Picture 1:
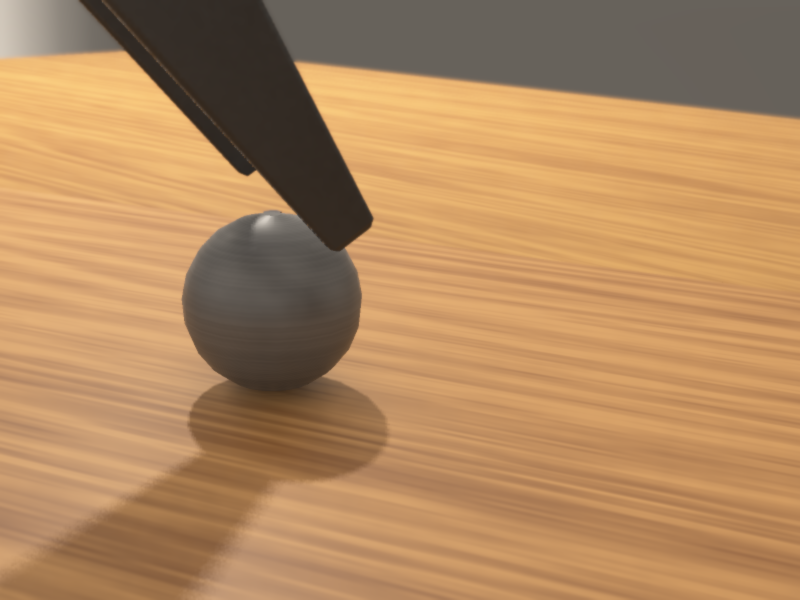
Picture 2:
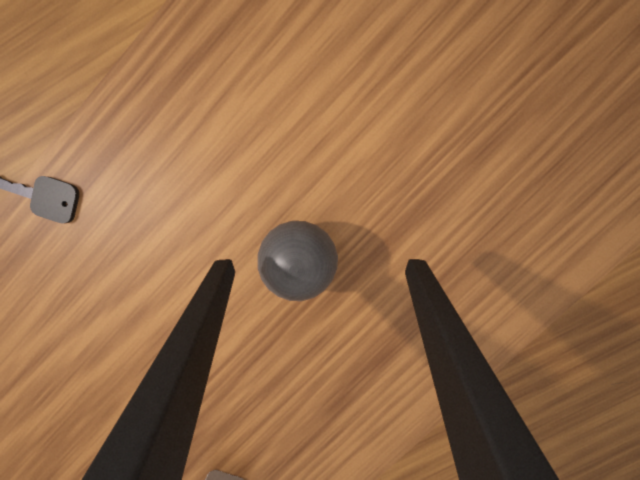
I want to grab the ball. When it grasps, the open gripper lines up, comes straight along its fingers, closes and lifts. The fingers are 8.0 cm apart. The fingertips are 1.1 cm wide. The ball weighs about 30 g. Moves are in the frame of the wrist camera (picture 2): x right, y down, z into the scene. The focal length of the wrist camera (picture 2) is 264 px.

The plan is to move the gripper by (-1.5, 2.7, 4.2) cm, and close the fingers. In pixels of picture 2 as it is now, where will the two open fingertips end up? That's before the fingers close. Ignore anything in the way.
(230, 303) and (359, 303)

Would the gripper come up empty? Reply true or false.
true

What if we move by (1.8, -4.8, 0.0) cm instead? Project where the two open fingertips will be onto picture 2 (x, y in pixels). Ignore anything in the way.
(271, 162) and (444, 162)

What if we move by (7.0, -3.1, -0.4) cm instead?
(386, 197) and (564, 197)
